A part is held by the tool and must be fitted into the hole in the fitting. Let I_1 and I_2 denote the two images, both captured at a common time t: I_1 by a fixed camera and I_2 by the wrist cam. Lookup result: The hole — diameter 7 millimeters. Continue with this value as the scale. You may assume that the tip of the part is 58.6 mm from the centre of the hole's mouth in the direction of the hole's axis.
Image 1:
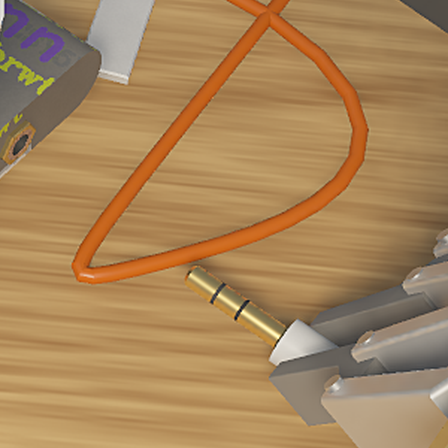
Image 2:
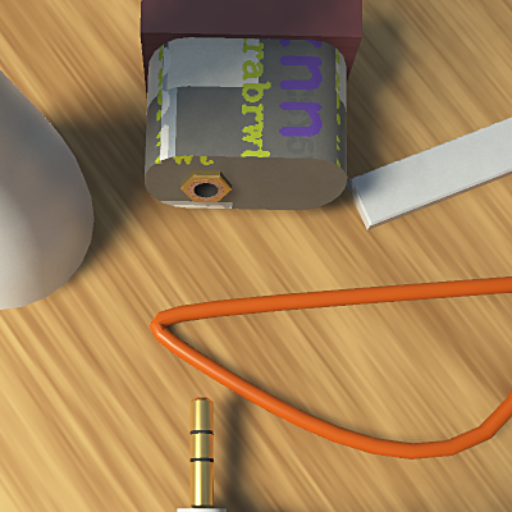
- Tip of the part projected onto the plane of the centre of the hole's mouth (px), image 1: [19, 153]
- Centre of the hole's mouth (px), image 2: [206, 190]
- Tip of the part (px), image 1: [189, 273]
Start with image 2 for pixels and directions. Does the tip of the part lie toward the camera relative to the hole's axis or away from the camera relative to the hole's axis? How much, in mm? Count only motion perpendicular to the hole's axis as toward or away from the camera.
Away, 4 mm
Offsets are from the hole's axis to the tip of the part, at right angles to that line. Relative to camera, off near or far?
Far
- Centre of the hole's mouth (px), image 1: [20, 144]
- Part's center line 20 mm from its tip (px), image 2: [201, 471]
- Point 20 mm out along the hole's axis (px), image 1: [76, 184]
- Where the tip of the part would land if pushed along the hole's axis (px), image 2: [206, 198]
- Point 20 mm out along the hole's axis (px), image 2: [204, 258]
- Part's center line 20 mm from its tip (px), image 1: [251, 317]
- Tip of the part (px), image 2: [201, 398]
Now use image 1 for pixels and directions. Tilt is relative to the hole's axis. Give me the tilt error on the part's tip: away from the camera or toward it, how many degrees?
Toward the camera, 2.1°
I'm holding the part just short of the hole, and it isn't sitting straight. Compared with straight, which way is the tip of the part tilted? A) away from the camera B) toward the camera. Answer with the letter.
B
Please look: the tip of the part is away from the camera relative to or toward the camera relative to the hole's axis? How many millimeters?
Away, 3 mm
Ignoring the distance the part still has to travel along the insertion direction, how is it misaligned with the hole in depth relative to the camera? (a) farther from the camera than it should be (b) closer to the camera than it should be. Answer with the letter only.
a
